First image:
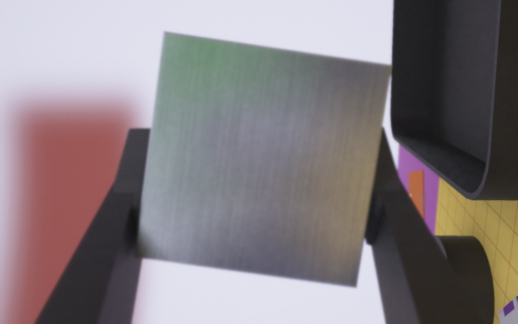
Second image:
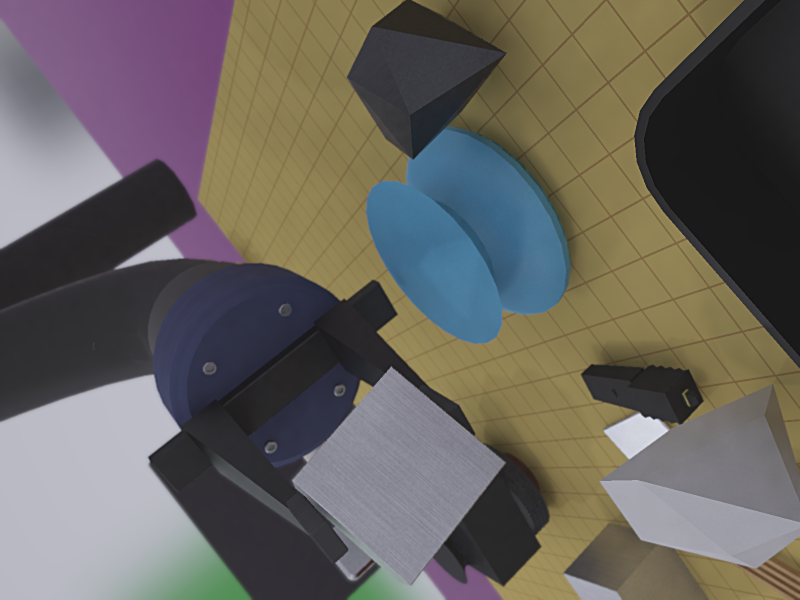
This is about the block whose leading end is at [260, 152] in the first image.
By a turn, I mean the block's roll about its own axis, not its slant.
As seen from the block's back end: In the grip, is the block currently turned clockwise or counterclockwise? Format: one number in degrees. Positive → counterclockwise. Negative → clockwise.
-9
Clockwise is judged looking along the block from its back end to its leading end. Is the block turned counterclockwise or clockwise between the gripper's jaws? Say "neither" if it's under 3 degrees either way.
clockwise
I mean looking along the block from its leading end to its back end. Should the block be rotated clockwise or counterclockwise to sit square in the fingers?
clockwise
